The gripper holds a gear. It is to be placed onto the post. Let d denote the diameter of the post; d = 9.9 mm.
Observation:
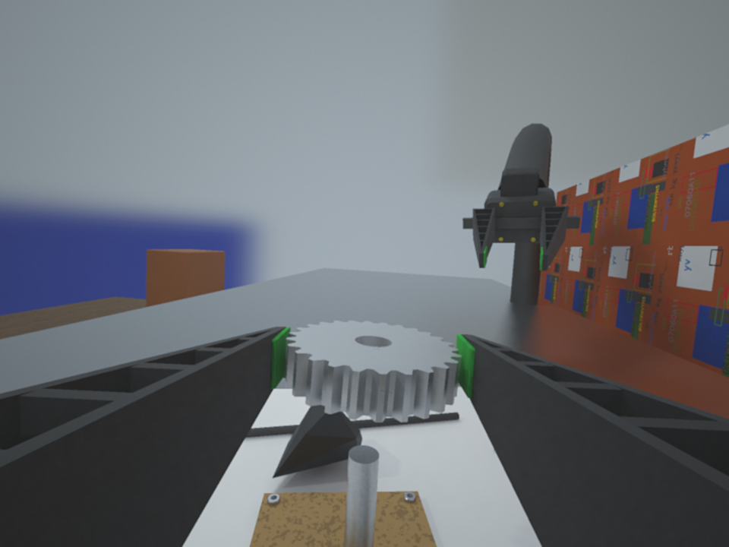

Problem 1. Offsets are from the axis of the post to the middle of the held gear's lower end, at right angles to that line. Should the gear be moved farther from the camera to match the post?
No
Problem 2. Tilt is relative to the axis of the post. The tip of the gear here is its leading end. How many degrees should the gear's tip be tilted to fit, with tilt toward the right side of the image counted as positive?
2°
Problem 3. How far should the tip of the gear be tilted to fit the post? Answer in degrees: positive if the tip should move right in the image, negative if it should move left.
+2°
